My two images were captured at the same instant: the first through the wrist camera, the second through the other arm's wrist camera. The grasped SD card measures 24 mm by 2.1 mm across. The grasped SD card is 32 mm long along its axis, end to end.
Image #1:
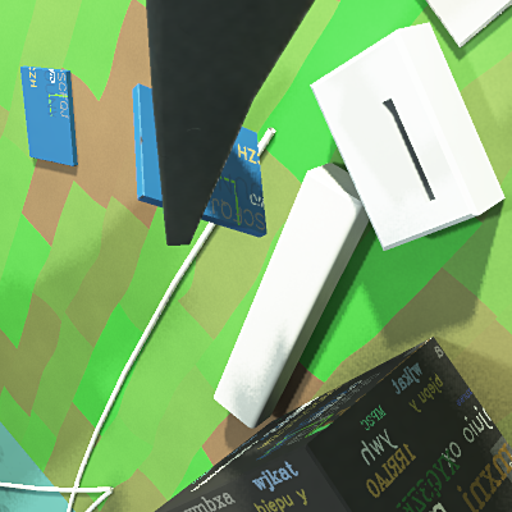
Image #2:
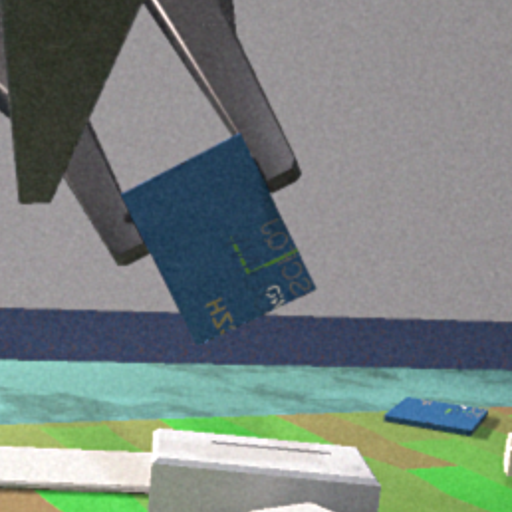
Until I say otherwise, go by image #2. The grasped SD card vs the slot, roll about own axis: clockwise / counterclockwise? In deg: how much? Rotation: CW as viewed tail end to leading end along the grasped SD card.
2° counterclockwise
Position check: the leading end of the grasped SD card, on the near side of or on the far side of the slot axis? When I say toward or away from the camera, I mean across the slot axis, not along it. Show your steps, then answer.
Image #2: leading end at [255, 317], slot at [271, 447]
Image #1: leading end at [259, 184], slot at [408, 151]
Let g be the gap along the axis, d the offset away from image #2's camera, and s the offset to the right in image #2
s ≈ -5.3 mm
In image #2 it looks 23.7 mm out along the axis: 0.97 g + 0.26 d = 23.7
In image #1 it looks 29.5 mm out along the axis: 0.45 g - 0.89 d + 0.07 s = 29.5
Solving: g = 29.4 mm, d = -18.7 mm
Answer: Near side
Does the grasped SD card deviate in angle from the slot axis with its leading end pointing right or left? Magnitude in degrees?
30° right
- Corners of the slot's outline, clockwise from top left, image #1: [381, 102], [391, 97], [436, 199], [426, 203]
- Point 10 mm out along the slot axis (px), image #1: [387, 160]
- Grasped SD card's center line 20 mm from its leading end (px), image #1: [186, 158]
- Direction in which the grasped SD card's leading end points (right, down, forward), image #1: [0.81, 0.14, 0.57]
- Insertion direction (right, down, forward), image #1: [0.68, -0.37, 0.63]
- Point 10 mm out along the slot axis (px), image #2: [275, 400]
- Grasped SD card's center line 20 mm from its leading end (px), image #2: [208, 221]
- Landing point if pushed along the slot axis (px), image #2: [241, 469]
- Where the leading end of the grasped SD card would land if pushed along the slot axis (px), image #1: [330, 156]
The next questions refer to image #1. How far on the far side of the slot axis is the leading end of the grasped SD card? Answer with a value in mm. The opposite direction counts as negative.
+18.5
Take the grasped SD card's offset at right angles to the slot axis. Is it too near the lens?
No
